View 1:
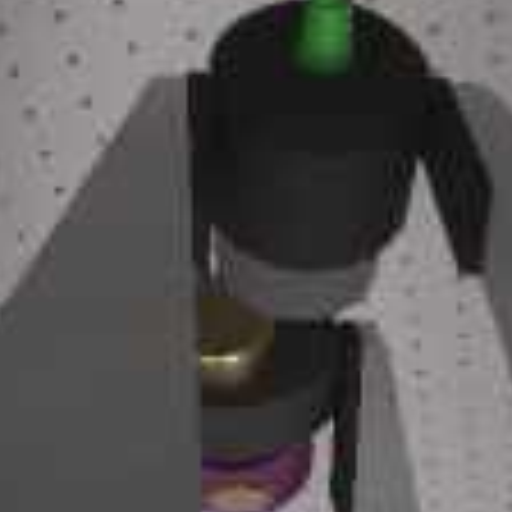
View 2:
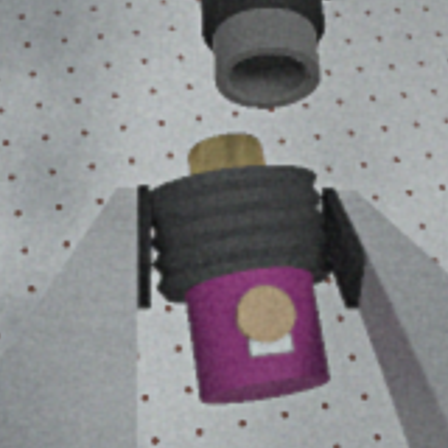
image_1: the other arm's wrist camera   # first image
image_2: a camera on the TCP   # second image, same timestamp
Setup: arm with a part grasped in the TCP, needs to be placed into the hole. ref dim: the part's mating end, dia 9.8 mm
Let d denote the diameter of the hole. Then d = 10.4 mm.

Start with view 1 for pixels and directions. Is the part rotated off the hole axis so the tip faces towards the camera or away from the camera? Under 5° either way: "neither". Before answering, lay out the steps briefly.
Tip at [218, 314]
30 mm back along its center line: [241, 446]
If it were straight, that would be at [204, 477]
The difference has a component of 32.7 px away from the camera
At about 7.78 px/mm, that's 32.7 / 7.78 = 4.2 mm
Its tail end leans asin(4.2 / 30) = 8° that way, so its tip points towards the camera
Answer: Towards

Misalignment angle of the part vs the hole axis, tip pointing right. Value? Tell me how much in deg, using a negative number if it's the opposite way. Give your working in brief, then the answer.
Tip at [218, 314]
30 mm back along its center line: [241, 446]
If it were straight, that would be at [204, 477]
The difference has a component of 32.8 px right
At about 9.15 px/mm, that's 32.8 / 9.15 = 3.6 mm
Its tail end leans asin(3.6 / 30) = 7° that way, so its tip points left
Answer: -7

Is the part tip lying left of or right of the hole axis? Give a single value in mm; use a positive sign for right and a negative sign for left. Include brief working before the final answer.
Tip at [218, 314], hole at [296, 254]
Gap along the axis ≈ 10.4 mm
Pushed straight in, it lands at [224, 243]
Its miss has a component of 73.0 px left
Scale that way ≈ 11.43 px/mm
Offset = 73.0 / 11.43 = 6.4 mm
Answer: -6.4

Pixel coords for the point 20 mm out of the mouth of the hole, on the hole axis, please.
[278, 382]

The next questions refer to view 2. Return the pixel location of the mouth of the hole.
[268, 79]

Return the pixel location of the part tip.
[224, 148]

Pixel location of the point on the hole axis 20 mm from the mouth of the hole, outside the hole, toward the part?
[278, 211]

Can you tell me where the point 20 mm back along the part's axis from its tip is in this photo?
[250, 297]

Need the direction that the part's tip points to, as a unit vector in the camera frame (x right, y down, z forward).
[-0.13, -0.94, 0.32]

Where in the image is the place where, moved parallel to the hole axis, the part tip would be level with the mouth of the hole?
[221, 82]

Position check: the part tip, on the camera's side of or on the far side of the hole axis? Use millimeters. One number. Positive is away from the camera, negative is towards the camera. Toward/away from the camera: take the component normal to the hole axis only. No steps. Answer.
0.1

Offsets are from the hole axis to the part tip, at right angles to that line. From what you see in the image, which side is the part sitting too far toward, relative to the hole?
The left
